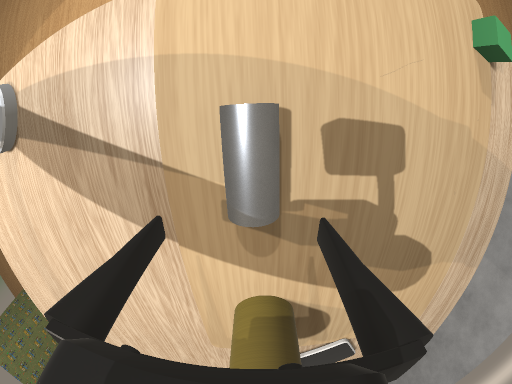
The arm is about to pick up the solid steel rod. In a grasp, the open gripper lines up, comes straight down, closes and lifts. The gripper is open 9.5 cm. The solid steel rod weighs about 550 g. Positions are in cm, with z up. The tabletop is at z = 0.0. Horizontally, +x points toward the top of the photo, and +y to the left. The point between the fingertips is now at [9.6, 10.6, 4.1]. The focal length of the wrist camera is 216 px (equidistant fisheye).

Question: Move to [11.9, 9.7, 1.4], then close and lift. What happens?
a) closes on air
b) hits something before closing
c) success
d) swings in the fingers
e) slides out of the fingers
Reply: c

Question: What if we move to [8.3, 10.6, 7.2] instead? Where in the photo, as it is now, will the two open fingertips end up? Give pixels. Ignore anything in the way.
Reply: [149, 273] and [328, 279]

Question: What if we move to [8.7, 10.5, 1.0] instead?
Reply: [181, 216] and [307, 217]

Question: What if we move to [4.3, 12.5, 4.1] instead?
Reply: [156, 282] and [280, 290]
